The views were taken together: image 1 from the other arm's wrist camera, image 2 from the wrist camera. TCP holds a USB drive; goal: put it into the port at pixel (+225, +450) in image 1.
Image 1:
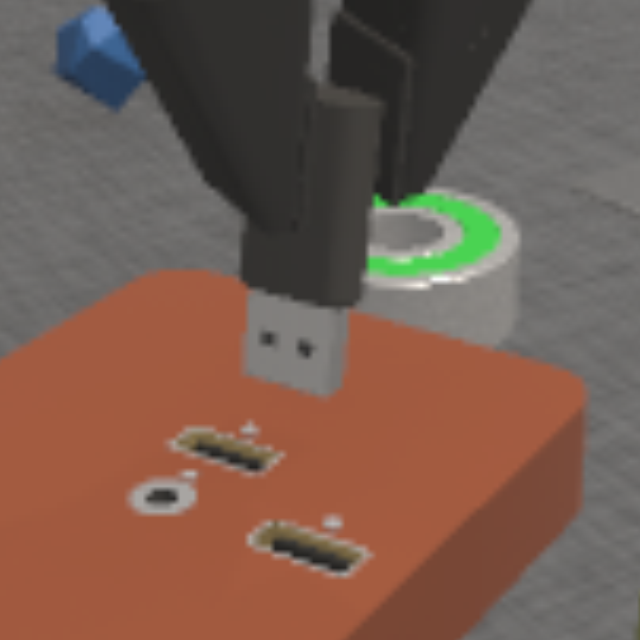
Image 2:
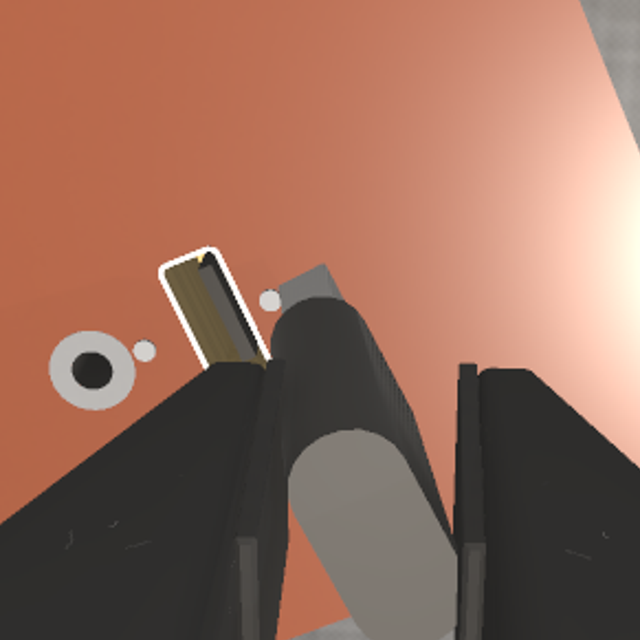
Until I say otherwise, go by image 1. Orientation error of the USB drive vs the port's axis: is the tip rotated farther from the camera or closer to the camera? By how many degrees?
6° closer

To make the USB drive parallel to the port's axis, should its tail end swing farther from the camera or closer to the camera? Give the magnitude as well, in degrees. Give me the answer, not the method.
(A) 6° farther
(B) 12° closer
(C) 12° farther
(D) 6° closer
D

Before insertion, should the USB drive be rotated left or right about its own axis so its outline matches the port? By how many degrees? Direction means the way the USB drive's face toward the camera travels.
3° left

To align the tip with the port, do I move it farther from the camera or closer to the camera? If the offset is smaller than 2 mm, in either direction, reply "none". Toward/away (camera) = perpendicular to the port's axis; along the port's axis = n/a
Closer

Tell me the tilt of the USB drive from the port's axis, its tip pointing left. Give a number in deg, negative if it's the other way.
6

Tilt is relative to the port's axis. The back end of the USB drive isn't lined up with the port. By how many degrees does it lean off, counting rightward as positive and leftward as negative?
+6°

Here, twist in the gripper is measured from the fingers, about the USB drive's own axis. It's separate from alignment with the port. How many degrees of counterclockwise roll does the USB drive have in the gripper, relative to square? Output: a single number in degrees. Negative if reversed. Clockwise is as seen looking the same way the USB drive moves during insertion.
27

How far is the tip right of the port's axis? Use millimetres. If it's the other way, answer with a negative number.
8

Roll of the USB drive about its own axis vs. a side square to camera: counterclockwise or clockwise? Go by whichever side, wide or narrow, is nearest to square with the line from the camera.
Clockwise

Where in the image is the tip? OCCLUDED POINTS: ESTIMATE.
(292, 381)

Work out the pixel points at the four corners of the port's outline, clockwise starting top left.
(170, 445), (195, 427), (279, 455), (256, 473)

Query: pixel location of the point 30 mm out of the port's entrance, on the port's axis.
(218, 226)

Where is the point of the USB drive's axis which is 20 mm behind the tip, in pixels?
(306, 228)

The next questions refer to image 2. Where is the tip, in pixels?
(332, 332)

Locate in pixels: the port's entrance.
(216, 320)

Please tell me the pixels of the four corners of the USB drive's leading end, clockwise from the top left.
(276, 285), (324, 261), (385, 377), (339, 401)

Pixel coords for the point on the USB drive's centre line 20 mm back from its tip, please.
(354, 428)

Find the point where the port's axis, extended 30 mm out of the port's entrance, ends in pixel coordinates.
(162, 484)

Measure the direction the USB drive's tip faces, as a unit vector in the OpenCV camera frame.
[-0.13, -0.25, 0.96]

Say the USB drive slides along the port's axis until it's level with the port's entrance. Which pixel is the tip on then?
(335, 307)

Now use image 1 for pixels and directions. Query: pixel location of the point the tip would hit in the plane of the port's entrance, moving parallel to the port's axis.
(292, 420)
